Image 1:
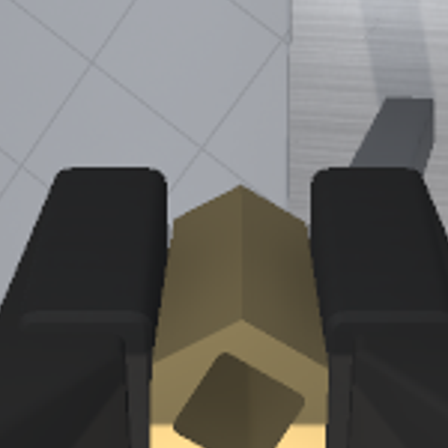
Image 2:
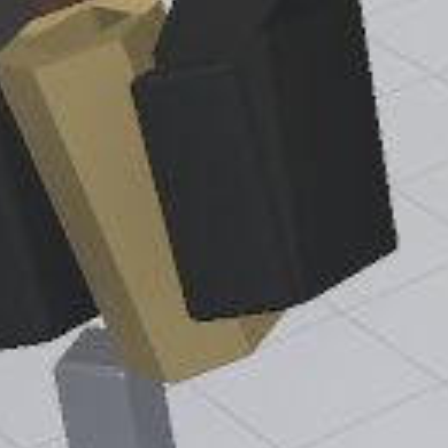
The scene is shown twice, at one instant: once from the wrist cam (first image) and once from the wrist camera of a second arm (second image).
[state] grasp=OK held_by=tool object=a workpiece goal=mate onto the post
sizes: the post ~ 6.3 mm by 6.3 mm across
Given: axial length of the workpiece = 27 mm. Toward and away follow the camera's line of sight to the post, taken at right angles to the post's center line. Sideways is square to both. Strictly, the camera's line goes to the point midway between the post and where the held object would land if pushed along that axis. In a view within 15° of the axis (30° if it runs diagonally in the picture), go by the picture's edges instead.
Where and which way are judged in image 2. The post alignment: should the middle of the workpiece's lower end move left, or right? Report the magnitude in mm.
left, 8.0 mm

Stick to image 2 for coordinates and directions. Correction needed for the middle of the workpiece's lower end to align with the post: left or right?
left

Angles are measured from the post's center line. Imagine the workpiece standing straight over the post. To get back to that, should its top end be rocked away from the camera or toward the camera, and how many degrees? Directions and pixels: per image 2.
Toward the camera, 7.6 degrees.

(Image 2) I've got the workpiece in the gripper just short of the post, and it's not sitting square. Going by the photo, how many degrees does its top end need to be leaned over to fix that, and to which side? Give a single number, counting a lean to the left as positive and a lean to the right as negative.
-12.1°

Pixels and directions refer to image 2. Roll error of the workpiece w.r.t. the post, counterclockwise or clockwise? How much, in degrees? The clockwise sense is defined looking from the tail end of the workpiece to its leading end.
clockwise, 31.6°

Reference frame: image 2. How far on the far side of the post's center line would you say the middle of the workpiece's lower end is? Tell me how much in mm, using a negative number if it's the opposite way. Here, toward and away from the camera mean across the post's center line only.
-5.2

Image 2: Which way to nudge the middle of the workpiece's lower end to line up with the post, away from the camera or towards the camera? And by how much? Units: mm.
away, 5.2 mm
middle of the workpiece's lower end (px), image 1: (238, 255)
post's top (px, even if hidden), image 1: (348, 264)
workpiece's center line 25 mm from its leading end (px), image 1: (238, 396)
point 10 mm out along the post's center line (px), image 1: (329, 310)
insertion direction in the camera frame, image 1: [0.25, -0.18, 0.95]
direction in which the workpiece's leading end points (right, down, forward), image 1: [0.00, -0.20, 0.98]
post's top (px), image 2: (103, 346)
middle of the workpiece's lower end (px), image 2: (207, 341)
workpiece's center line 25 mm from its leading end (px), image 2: (86, 57)
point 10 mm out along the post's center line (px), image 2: (83, 237)
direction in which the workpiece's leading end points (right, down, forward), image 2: [0.31, 0.86, 0.41]
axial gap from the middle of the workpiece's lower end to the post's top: 2.0 mm
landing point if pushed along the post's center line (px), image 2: (211, 362)
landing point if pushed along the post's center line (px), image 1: (244, 247)
